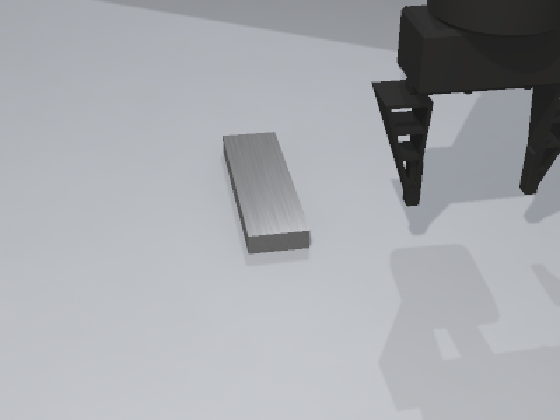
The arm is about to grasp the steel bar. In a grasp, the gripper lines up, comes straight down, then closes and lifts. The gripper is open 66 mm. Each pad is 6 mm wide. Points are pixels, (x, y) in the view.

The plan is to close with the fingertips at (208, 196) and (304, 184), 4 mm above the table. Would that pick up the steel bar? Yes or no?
Yes
